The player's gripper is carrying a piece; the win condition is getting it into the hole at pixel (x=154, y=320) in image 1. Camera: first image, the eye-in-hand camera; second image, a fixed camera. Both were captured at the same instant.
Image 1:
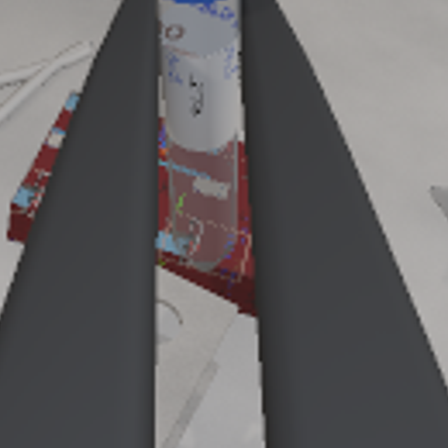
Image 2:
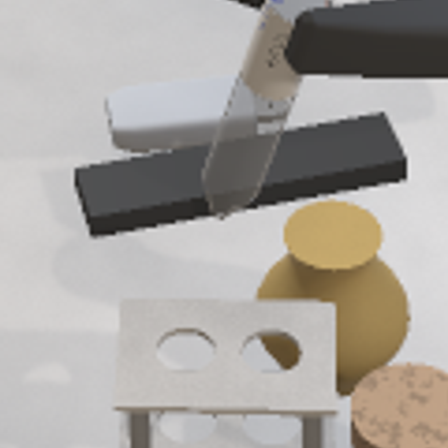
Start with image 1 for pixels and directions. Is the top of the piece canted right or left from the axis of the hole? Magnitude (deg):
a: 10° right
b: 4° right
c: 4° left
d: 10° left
d
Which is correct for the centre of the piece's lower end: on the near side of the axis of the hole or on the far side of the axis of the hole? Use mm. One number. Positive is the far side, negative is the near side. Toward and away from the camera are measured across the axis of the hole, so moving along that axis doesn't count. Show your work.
Image 1: tip at (205, 265), hole at (154, 320)
Image 2: tip at (218, 214), hole at (185, 349)
Let g be the gap along the axis, d the offset away from image 1's camera, and s the offset to the right in image 1
s ≈ 8.0 mm
In image 1 it looks 14.0 mm out along the axis: 0.63 g + 0.77 d - 0.02 s = 14.0
In image 2 it looks 8.4 mm across the axis (right is positive): -0.98 d - 0.17 s = 8.4
Solving: g = 34.6 mm, d = -10.0 mm
Answer: -10.0
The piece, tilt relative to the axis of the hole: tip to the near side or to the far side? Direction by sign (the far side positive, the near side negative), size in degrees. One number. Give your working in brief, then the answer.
Tip at (205, 265)
50 mm back along its center line: (201, 118)
If it were straight, that would be at (257, 89)
The difference has a component of 35.0 px to the near side
At about 3.29 px/mm, that's 35.0 / 3.29 = 10.6 mm
Its top leans asin(10.6 / 50) = 12° that way, so its tip points to the far side
Answer: 12
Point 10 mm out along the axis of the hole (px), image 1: (161, 293)
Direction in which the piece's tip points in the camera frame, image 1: [0.04, 0.71, 0.71]
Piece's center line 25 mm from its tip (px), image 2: (244, 146)
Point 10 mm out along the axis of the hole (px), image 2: (184, 319)
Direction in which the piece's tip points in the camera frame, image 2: [-0.18, 0.71, 0.68]
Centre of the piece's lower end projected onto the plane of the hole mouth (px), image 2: (220, 319)
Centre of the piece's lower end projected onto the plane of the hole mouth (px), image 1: (176, 361)
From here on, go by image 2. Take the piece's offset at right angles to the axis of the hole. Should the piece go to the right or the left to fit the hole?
It should go to the left.
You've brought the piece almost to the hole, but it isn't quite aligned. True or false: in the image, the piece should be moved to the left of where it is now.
True
